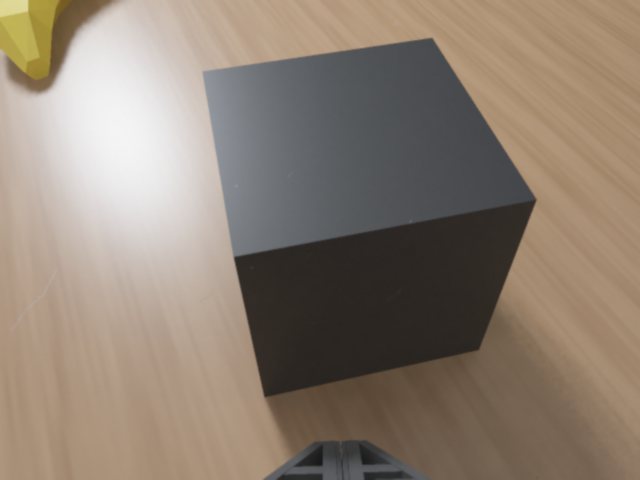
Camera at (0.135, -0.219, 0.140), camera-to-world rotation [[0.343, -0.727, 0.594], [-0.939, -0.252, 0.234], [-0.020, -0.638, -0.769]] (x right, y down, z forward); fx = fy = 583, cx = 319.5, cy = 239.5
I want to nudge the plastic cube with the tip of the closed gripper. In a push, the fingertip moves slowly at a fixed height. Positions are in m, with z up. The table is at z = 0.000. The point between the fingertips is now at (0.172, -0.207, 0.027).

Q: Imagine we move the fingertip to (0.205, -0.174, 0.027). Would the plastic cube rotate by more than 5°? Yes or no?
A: Yes

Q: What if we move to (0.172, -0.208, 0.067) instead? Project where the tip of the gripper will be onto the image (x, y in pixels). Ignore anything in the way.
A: (349, 361)

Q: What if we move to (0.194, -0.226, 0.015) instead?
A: (453, 411)
